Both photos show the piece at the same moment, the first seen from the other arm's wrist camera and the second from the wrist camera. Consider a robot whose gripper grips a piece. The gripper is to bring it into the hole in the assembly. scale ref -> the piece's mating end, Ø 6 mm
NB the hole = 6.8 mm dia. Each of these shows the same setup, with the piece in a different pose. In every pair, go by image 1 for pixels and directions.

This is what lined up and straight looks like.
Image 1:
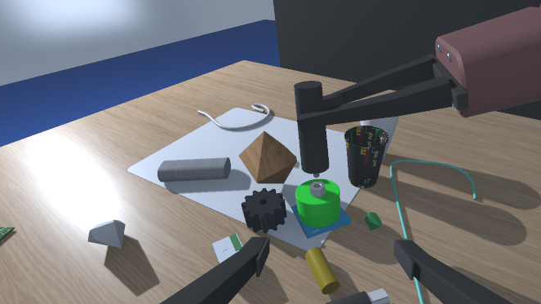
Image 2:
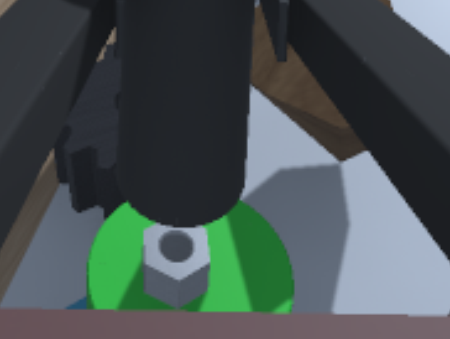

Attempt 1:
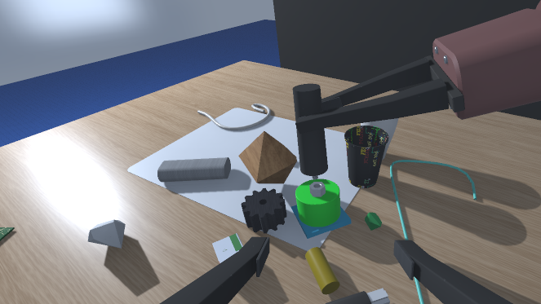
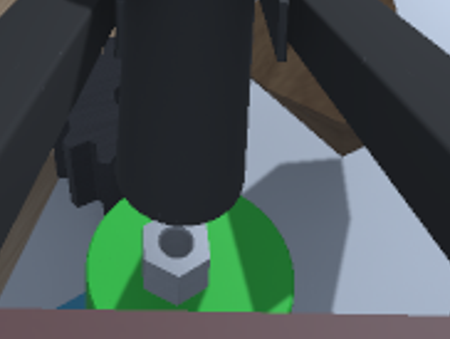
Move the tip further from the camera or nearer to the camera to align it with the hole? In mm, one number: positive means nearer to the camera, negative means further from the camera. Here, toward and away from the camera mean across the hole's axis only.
0.4
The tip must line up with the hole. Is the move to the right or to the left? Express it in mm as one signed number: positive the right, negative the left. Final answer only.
1.3
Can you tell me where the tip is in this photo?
(315, 178)
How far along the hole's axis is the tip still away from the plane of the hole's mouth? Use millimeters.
8.8 mm

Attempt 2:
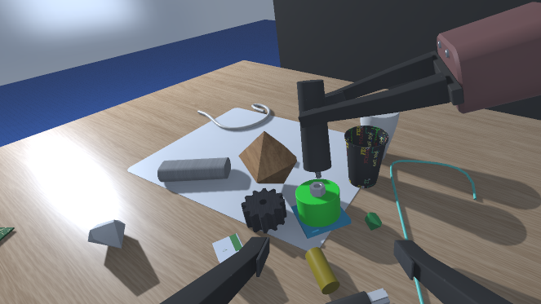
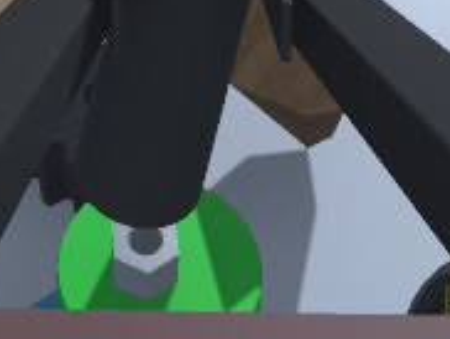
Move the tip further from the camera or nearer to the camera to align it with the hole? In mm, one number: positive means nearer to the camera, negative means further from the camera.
-4.3
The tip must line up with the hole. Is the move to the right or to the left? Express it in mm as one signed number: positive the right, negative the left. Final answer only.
-1.8
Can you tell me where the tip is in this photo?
(318, 177)
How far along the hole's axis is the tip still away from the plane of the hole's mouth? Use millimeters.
12.2 mm

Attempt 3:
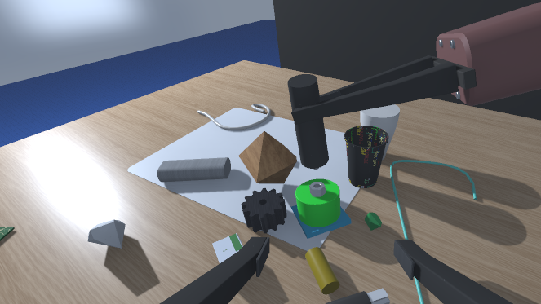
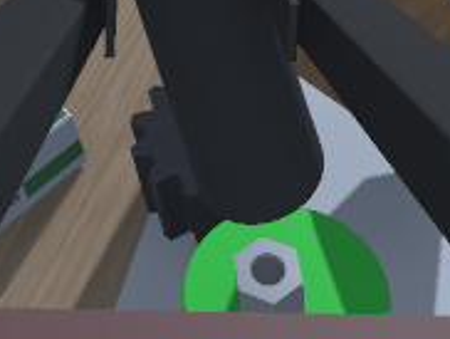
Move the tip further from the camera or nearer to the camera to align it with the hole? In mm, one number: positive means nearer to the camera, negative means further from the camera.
1.8
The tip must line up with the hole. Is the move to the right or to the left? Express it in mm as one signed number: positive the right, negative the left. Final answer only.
-0.5
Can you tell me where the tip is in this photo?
(316, 167)
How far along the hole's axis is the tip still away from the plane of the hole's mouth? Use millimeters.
19.2 mm

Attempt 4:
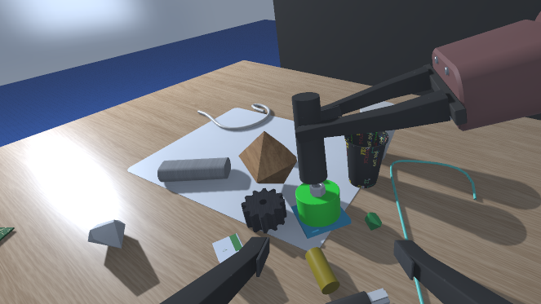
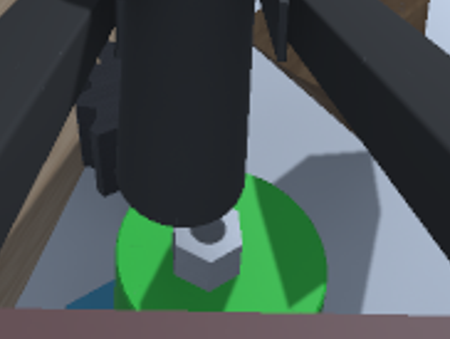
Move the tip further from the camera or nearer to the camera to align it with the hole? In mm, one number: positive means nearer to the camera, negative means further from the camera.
-5.7
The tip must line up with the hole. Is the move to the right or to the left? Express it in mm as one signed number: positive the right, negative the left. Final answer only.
2.6
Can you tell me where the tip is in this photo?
(314, 186)
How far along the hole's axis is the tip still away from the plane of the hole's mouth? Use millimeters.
3.7 mm
